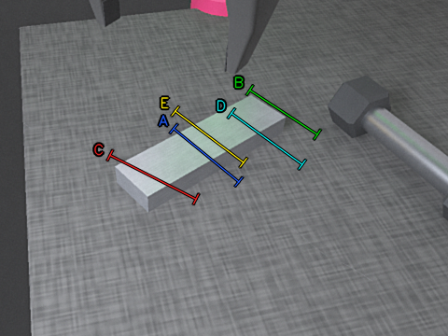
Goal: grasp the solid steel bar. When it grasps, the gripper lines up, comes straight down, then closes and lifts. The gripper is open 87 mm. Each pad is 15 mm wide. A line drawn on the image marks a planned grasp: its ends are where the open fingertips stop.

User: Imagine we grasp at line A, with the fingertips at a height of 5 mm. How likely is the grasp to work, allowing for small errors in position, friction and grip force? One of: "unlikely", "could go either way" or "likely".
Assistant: likely
